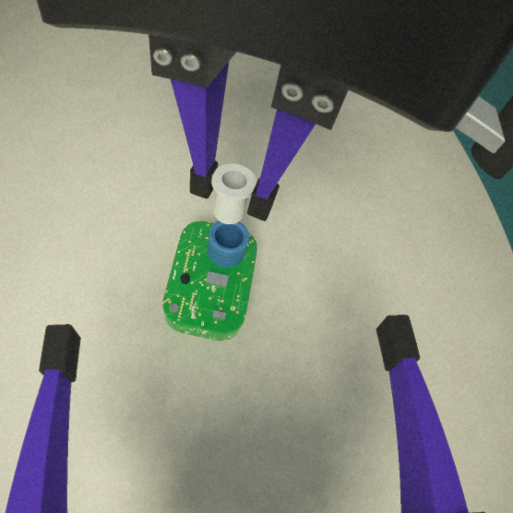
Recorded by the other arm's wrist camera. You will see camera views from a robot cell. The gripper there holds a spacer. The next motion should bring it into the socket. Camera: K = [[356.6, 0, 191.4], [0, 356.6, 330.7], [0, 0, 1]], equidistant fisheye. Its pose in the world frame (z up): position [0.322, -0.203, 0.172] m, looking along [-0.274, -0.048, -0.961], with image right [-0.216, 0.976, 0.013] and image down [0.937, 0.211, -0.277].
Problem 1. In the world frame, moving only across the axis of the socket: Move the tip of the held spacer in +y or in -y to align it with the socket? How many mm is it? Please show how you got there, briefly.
Move right ≈ 2.3 mm, along [-0.02, 1.00, 0.00]
Move away from the camera ≈ -6.3 mm, along [-1.00, -0.02, 0.00]
y: 2.3 × 1.0 + -6.3 × -0.02 = 2.4 mm
Answer: +y, 2.4 mm
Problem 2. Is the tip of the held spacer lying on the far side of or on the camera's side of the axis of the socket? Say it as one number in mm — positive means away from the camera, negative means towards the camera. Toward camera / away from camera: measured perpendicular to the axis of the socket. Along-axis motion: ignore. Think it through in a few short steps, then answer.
Tip at (228, 212), socket at (229, 234)
Gap along the axis ≈ 8.6 mm
Pushed straight in, it lands at (226, 222)
Its miss has a component of 11.0 px away from the camera
Scale that way ≈ 1.76 px/mm
Offset = 11.0 / 1.76 = 6.2 mm
Answer: +6.2
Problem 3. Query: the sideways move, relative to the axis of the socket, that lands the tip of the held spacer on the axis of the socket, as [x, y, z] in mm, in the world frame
[6.2, 2.4, 0.0]
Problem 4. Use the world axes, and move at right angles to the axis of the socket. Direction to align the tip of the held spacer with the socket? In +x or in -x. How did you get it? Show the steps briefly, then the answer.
Move right ≈ 2.3 mm, along [-0.02, 1.00, 0.00]
Move away from the camera ≈ -6.3 mm, along [-1.00, -0.02, 0.00]
x: 2.3 × -0.02 + -6.3 × -1.0 = 6.3 mm
Answer: +x
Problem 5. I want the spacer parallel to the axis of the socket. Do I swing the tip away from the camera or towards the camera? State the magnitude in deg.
0°
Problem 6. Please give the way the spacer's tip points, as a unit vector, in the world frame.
[0.00, 0.00, -1.00]
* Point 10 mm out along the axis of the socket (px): (231, 222)
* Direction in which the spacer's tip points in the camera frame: [-0.01, 0.27, 0.96]
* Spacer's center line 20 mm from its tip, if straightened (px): (233, 184)
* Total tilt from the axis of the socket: 0°
